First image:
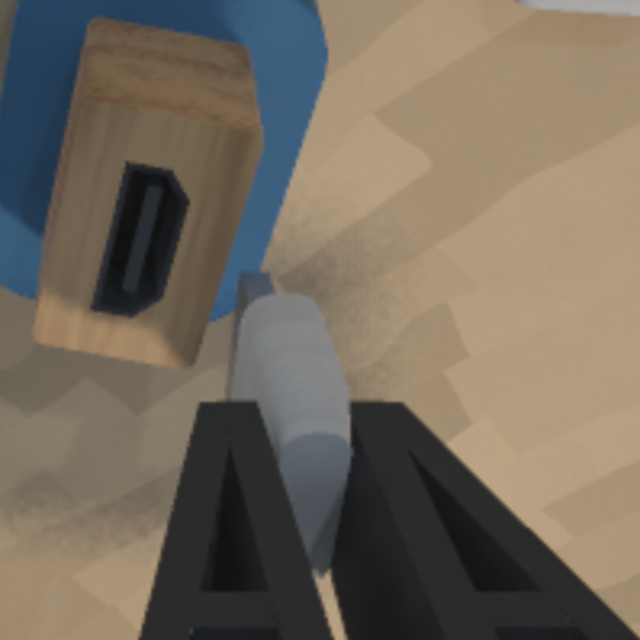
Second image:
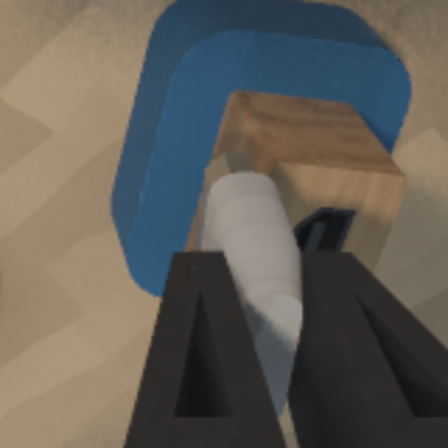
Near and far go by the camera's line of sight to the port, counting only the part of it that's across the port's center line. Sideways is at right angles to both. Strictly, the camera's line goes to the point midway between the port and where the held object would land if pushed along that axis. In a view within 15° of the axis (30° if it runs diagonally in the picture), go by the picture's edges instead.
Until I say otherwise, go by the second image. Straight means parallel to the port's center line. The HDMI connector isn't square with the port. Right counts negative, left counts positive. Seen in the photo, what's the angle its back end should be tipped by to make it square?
-5°
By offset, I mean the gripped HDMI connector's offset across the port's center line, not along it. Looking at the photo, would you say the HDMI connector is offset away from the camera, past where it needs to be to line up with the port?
No
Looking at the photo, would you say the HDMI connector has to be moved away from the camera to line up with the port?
Yes
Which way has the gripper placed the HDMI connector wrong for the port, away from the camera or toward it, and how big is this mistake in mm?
Toward the camera, 13.4 mm.
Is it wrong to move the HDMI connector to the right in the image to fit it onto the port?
No
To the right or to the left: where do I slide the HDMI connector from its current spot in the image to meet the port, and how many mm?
To the right, 5.6 mm
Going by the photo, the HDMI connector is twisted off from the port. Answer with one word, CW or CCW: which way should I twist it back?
CW
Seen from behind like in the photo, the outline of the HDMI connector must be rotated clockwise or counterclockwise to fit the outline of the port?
clockwise
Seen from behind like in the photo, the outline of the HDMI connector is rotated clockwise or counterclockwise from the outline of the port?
counterclockwise
